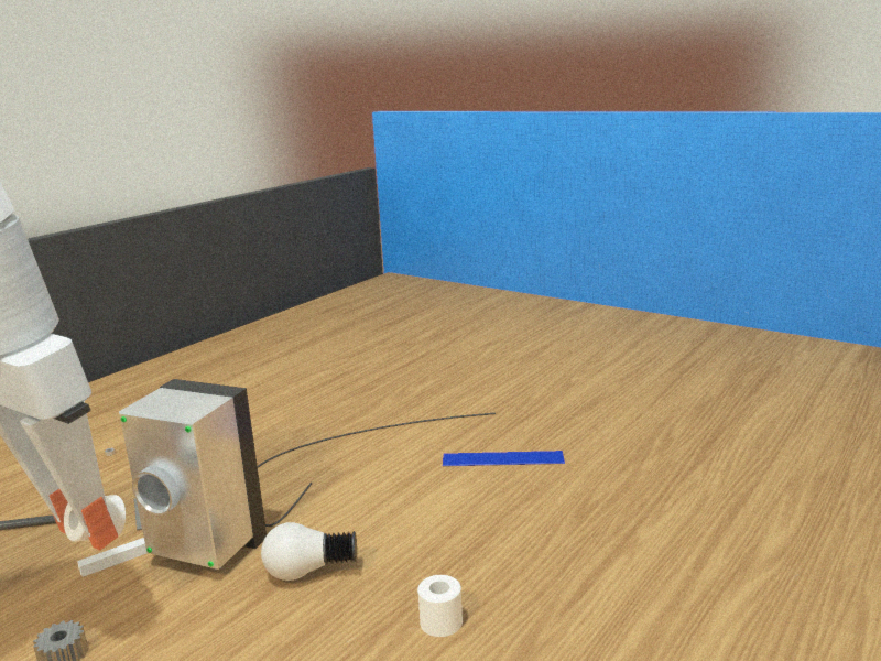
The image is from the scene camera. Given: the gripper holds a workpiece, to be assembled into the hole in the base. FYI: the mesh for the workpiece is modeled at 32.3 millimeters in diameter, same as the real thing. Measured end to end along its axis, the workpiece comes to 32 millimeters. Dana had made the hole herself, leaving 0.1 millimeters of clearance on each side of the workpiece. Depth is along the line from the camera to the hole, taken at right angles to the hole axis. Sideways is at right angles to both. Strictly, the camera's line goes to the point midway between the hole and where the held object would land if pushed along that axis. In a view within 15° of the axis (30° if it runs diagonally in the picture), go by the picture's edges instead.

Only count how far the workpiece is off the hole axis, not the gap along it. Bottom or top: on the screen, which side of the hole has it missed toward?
top

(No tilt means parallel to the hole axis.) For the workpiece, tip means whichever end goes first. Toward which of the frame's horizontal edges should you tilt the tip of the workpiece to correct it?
Toward the top edge
